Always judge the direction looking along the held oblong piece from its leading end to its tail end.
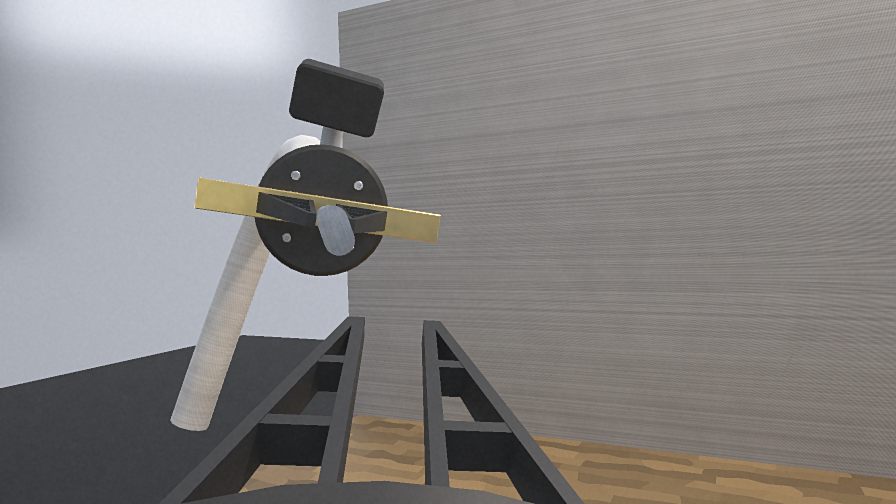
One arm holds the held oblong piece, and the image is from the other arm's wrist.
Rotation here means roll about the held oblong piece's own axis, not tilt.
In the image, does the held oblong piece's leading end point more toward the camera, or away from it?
toward

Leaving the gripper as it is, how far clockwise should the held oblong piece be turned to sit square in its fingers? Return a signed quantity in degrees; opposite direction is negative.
27
